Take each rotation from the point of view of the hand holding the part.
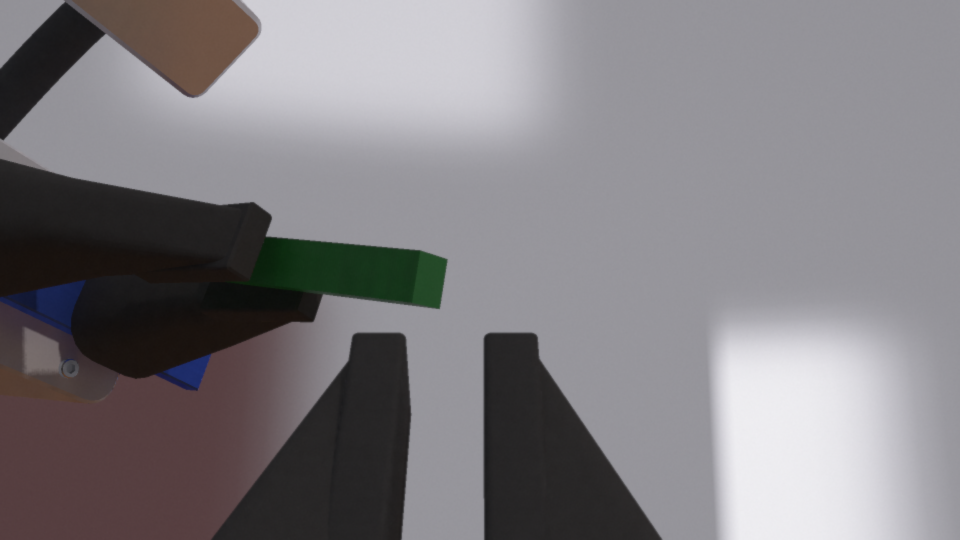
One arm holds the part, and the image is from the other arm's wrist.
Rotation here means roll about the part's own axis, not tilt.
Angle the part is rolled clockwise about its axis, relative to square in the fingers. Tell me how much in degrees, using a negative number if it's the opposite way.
17
